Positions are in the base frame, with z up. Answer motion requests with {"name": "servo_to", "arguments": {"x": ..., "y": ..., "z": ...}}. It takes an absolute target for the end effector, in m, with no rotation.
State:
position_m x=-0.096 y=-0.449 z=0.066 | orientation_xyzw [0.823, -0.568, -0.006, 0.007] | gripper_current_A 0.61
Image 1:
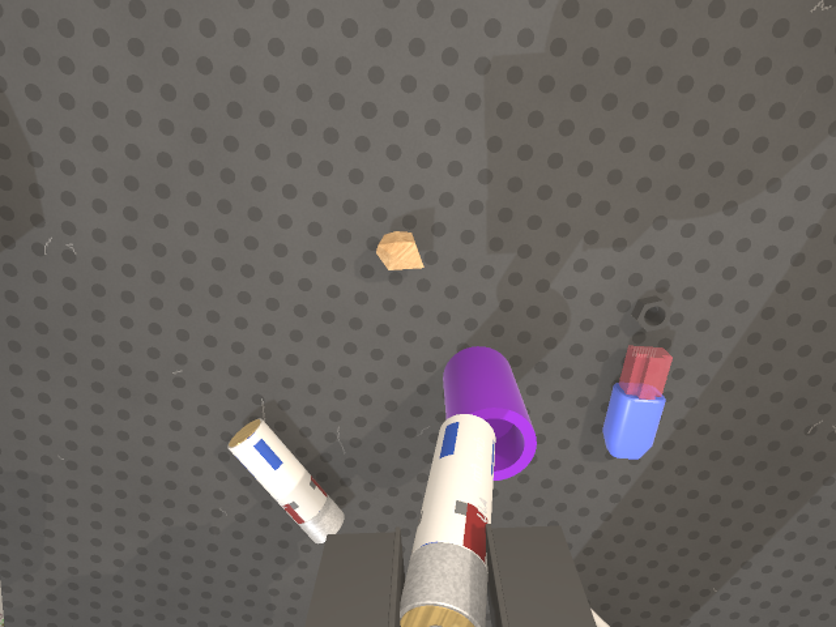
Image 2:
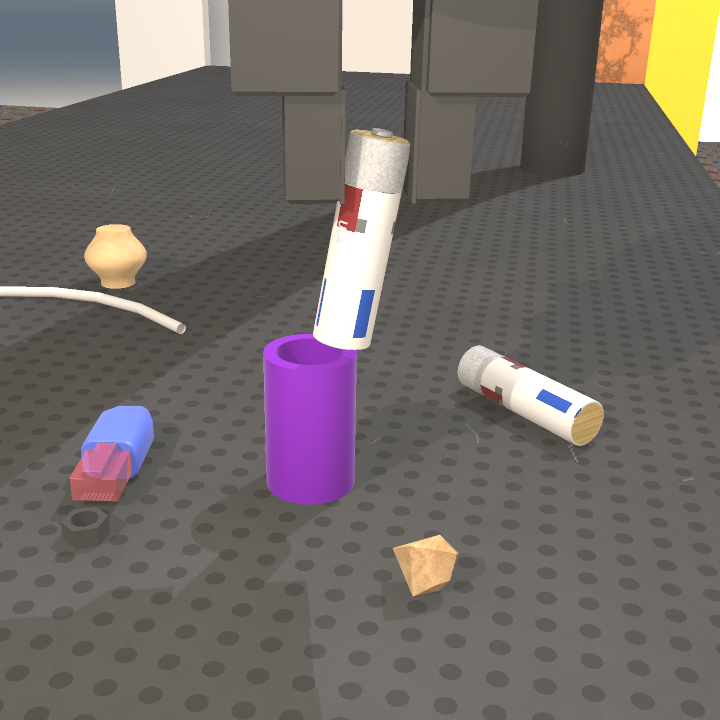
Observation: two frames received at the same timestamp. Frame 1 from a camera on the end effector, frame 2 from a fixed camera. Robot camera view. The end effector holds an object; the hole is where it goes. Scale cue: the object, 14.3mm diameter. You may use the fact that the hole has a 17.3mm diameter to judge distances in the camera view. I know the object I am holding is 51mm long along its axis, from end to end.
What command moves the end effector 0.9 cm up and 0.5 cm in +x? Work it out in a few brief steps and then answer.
Now at x=-0.096 y=-0.449 z=0.066
Move by x=0.005 y=0.000 z=0.009
x: -0.096 + 0.005 = -0.091
y: -0.449 + 0.000 = -0.449
z: 0.066 + 0.009 = 0.075
So: {"name": "servo_to", "arguments": {"x": -0.091, "y": -0.449, "z": 0.075}}
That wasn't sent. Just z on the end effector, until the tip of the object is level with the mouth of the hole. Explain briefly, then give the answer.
Now at x=-0.096 y=-0.449 z=0.066
Move by x=0.000 y=0.000 z=-0.006
x: -0.096 + 0.000 = -0.096
y: -0.449 + 0.000 = -0.449
z: 0.066 - 0.006 = 0.060
So: {"name": "servo_to", "arguments": {"x": -0.096, "y": -0.449, "z": 0.060}}
